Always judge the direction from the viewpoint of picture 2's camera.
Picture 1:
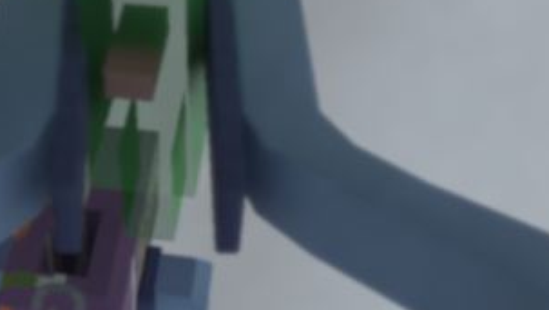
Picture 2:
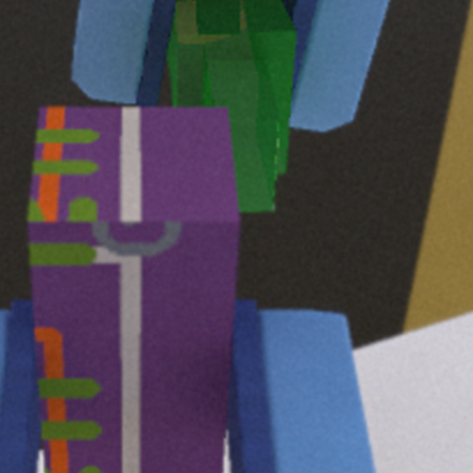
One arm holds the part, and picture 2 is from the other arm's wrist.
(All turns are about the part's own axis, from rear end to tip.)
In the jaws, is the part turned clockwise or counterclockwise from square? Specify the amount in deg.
9.7° counterclockwise
